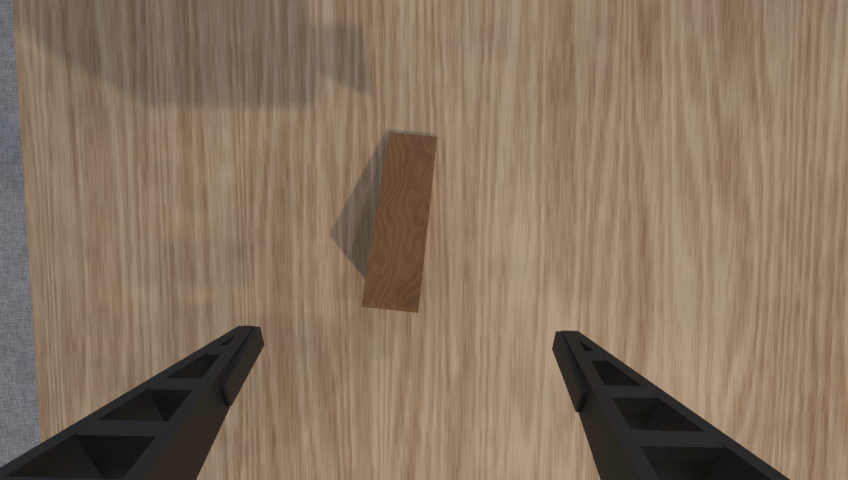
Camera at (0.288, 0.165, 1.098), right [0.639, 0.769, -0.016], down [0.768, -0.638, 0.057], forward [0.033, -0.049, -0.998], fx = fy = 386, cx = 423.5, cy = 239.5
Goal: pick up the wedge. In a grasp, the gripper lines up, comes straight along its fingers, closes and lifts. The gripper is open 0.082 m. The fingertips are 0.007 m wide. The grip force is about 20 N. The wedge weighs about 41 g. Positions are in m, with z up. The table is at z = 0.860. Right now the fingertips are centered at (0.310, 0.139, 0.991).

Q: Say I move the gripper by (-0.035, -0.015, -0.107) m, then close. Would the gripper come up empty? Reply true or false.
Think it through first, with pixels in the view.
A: Open fingertips: (284, 246) and (431, 248)
Their height above the table: 0.024 m
Way in: clear.
The fingers overlap it by 0.015 m from their tips.
Width at the pads: 0.031 m
Once gripped, the pads press on it about 10° from head-on.
Weight: about 41 g
Center of mass: (400, 239)
The pads can hold that.
Answer: false

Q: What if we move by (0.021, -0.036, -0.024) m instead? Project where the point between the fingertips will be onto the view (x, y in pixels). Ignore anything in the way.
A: (370, 425)
